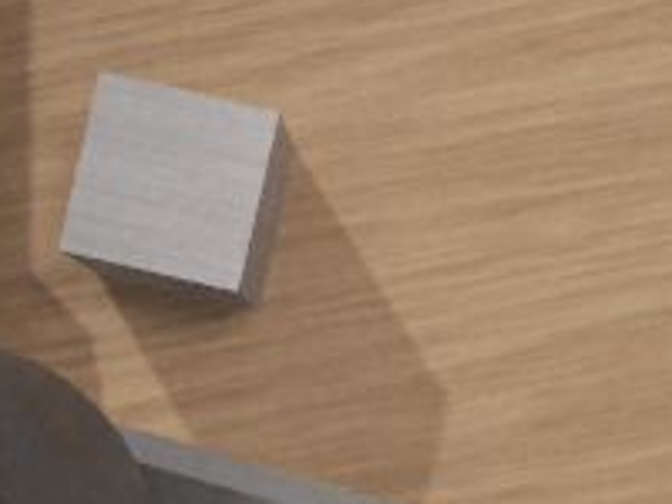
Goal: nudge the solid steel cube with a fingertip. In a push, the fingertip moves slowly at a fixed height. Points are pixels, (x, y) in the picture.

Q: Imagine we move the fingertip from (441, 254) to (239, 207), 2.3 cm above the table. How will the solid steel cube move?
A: It slides along with almost no turn.
